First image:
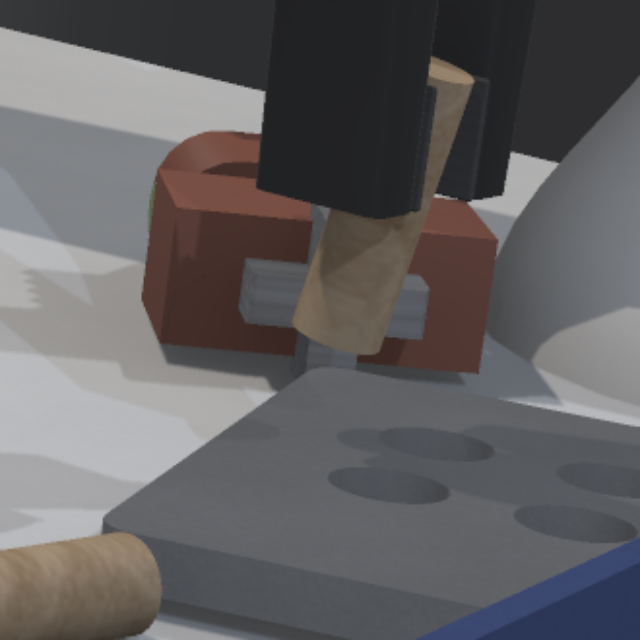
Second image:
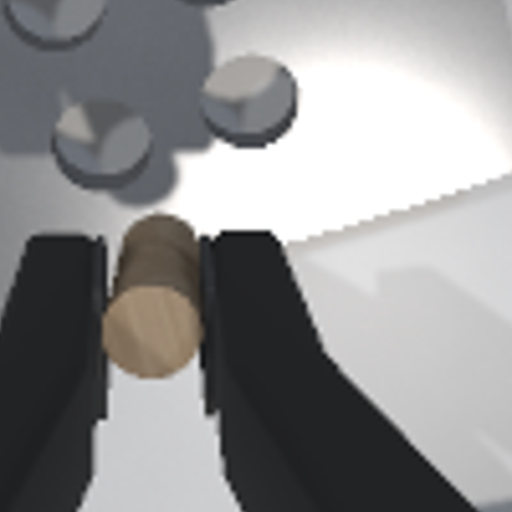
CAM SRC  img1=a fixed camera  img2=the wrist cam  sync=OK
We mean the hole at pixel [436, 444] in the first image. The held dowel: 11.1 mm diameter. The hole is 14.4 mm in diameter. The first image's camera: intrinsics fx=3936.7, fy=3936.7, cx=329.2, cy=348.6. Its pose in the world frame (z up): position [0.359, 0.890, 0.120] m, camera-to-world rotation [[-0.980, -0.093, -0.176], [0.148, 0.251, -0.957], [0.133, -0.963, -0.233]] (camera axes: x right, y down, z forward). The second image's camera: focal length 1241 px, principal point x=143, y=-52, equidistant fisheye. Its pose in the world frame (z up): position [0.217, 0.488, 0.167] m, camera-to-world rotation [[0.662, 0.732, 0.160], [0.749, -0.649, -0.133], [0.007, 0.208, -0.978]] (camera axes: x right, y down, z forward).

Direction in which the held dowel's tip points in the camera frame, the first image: [-0.31, 0.91, 0.28]
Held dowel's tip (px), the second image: x=161, y=252
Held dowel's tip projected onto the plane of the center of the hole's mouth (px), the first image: x=322, y=431
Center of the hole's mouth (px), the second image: x=101, y=146
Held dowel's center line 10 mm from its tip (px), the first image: x=362, y=258
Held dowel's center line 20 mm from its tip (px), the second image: x=156, y=294
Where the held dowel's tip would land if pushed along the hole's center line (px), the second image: x=159, y=216

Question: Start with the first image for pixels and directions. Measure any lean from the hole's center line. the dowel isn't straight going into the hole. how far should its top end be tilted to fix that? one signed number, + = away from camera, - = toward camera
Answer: +3°

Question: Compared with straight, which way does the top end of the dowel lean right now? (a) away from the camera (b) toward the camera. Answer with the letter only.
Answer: b
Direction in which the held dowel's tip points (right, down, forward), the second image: [0.04, -0.02, 1.00]
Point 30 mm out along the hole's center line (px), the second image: x=95, y=235

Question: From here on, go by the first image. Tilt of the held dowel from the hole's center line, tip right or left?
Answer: Left
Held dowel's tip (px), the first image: x=335, y=335
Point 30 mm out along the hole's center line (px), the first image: x=471, y=202

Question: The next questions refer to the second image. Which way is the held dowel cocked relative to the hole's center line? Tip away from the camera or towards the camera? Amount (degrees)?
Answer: 11° away

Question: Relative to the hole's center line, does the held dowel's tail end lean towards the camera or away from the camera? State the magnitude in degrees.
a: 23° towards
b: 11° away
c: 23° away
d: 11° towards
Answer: d
